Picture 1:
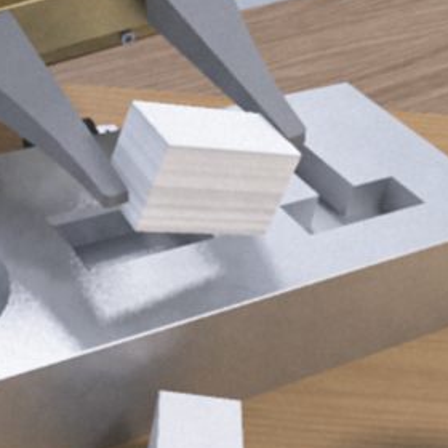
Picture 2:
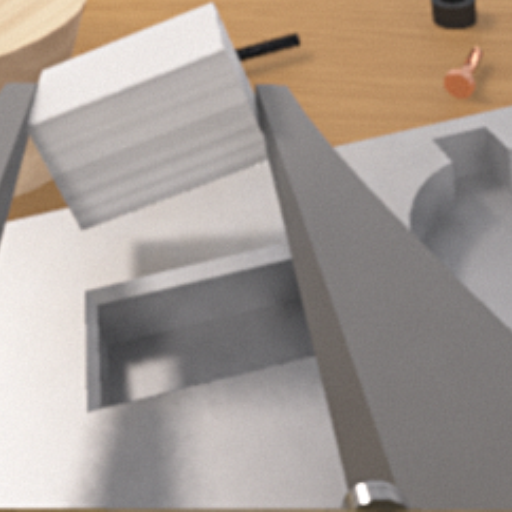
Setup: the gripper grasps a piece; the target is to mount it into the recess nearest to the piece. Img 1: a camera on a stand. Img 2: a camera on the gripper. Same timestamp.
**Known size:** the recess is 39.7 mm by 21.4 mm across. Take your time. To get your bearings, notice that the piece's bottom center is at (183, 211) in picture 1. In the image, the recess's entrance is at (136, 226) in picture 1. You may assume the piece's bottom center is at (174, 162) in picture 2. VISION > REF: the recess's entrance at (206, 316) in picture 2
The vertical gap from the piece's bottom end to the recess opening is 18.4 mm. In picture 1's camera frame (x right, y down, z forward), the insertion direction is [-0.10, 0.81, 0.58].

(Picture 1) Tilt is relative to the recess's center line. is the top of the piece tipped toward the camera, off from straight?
no

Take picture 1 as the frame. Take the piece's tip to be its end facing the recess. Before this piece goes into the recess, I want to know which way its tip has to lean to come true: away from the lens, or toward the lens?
Away from the lens

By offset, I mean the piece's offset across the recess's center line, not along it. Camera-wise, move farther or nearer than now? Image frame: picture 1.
Farther

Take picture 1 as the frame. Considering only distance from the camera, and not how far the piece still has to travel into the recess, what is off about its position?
It is too close to the camera

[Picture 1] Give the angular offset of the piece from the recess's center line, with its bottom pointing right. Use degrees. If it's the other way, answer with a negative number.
-11

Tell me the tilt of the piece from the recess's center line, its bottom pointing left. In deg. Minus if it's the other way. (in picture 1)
11

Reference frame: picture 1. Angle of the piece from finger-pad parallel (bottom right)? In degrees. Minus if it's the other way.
-24

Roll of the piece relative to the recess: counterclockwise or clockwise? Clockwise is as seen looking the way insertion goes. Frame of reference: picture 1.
clockwise

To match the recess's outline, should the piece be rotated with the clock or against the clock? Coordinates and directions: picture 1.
against
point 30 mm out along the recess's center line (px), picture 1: (150, 133)
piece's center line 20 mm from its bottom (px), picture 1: (211, 143)
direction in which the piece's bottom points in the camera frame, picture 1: [-0.30, 0.83, 0.47]
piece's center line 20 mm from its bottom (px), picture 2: (134, 79)
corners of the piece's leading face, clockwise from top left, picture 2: (90, 164), (257, 100), (273, 159), (82, 232)
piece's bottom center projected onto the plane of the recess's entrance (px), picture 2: (190, 240)
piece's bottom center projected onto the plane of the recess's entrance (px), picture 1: (173, 267)
